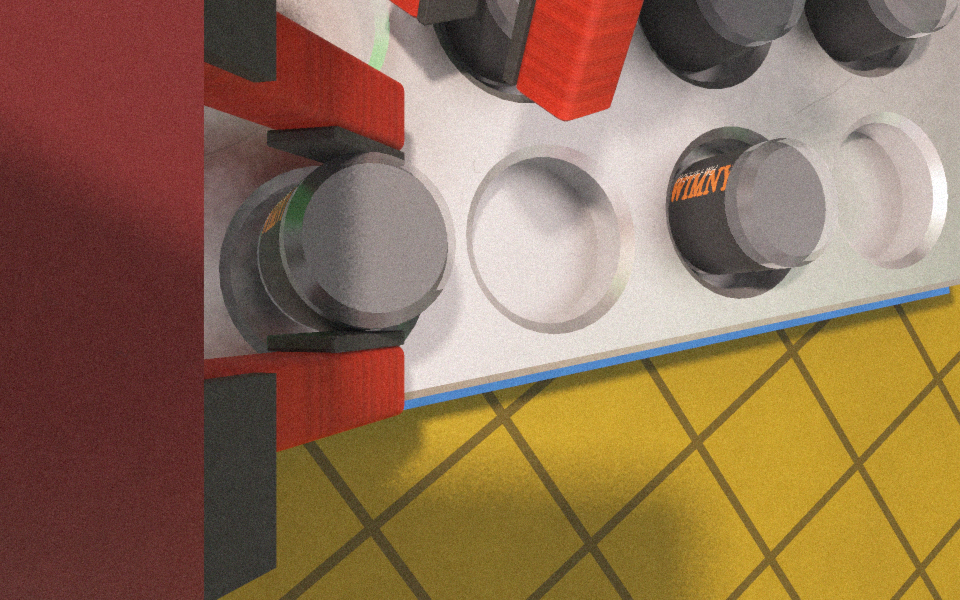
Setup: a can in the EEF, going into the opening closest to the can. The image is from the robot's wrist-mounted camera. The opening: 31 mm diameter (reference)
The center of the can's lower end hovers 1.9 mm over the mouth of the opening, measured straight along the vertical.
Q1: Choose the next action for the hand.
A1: It's lined up and straight, so push it straight in.
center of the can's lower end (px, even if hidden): [331, 258]
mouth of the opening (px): [328, 271]
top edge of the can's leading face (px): [331, 196]
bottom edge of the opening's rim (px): [327, 365]
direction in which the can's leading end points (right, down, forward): [-0.38, 0.06, 0.92]
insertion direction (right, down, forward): [-0.39, 0.04, 0.92]
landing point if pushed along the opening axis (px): [328, 259]
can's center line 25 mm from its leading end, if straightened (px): [375, 243]
